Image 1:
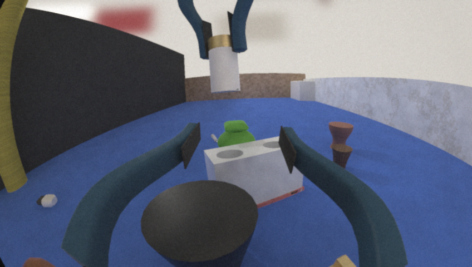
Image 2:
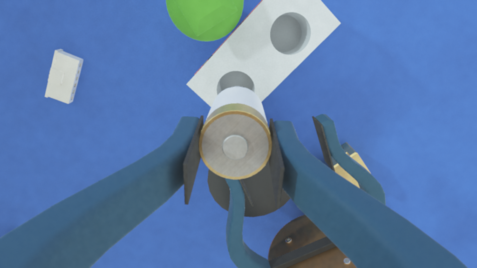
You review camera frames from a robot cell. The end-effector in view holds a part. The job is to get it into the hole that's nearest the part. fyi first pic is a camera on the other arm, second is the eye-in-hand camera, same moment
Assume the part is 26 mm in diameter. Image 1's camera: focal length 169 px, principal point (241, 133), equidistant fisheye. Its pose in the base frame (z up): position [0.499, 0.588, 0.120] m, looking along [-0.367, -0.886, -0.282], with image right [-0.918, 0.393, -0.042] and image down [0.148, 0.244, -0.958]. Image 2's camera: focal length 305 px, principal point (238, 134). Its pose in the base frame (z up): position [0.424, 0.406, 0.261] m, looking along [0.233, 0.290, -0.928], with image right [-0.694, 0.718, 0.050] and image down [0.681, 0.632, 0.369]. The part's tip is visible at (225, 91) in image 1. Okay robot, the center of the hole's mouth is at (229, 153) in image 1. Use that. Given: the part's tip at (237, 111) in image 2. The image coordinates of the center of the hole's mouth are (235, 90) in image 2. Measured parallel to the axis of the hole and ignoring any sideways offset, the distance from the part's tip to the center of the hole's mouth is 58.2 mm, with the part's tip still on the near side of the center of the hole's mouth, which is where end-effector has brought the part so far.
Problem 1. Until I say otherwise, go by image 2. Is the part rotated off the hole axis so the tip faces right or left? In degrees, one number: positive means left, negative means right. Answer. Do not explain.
0
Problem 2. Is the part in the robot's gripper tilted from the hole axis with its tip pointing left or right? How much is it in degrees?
0 degrees
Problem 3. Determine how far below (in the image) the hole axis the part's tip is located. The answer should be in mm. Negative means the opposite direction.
0.6
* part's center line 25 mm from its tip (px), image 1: (223, 64)
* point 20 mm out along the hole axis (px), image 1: (227, 133)
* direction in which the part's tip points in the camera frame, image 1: [0.08, 0.98, 0.21]
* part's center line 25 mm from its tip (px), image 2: (236, 126)
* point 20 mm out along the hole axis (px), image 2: (235, 95)
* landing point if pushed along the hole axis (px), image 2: (238, 91)
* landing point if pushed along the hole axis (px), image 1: (231, 154)
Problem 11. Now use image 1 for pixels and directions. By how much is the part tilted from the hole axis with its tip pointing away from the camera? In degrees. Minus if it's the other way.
0
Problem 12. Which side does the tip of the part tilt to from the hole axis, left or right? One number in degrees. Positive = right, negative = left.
0
